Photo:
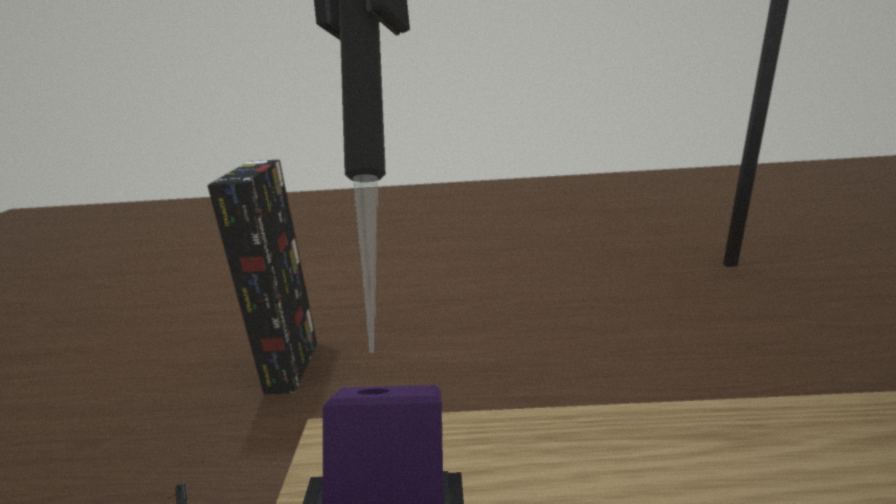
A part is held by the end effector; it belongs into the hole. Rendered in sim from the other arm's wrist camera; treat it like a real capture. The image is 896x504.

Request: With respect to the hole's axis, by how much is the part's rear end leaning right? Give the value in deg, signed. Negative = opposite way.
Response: -2

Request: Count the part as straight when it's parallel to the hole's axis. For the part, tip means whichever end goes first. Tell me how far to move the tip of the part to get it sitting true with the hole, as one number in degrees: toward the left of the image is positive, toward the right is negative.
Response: 2°

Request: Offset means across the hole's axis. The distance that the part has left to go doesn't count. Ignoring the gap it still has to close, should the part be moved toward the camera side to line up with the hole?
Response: No

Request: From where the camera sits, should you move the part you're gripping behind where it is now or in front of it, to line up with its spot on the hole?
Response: Behind

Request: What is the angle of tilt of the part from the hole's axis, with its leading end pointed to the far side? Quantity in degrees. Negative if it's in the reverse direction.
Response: -1

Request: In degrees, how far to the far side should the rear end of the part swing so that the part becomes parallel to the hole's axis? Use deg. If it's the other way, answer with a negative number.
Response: -1

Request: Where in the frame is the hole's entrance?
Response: (373,391)

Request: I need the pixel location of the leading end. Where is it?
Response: (372,352)

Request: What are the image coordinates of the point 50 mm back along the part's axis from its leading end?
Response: (364,151)

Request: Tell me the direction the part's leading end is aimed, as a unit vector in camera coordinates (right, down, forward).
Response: [0.06, 0.99, -0.12]

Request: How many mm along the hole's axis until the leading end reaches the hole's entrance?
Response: 10 mm

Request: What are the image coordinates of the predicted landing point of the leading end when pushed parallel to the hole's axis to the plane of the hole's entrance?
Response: (372,395)

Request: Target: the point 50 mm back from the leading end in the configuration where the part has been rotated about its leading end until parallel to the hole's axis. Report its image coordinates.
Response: (371,150)

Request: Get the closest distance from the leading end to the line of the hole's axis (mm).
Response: 5 mm
